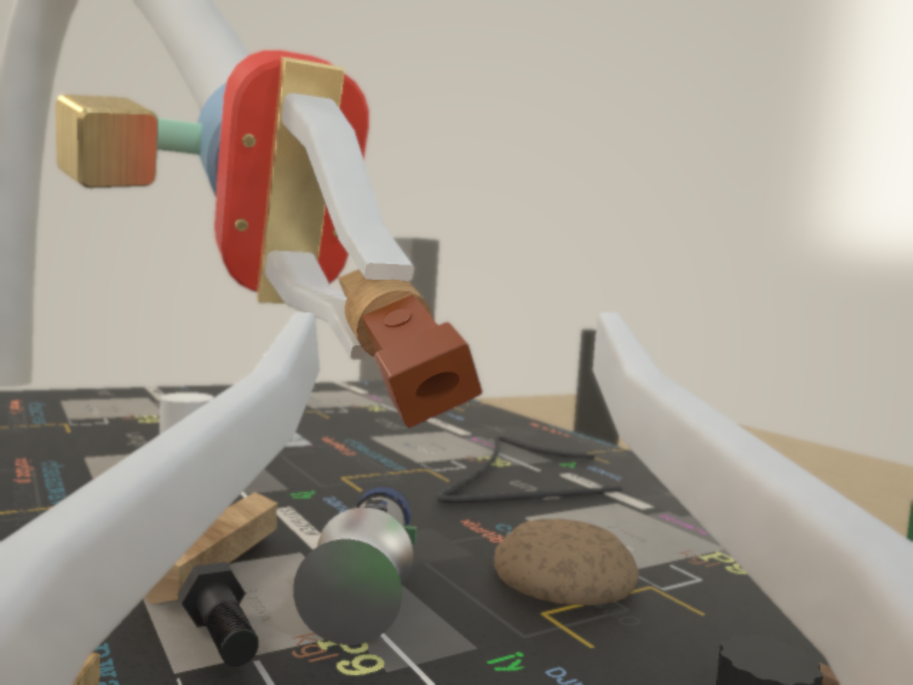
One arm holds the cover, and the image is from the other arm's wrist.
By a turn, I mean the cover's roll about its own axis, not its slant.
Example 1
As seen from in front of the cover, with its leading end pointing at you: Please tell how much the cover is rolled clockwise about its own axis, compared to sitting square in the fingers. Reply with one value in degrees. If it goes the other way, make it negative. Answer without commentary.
-28
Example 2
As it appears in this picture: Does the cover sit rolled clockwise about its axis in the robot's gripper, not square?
No
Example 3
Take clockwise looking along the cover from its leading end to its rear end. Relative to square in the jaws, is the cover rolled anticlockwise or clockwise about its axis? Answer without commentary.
Anticlockwise
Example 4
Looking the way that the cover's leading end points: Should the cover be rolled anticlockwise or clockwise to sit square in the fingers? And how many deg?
28 degrees anticlockwise
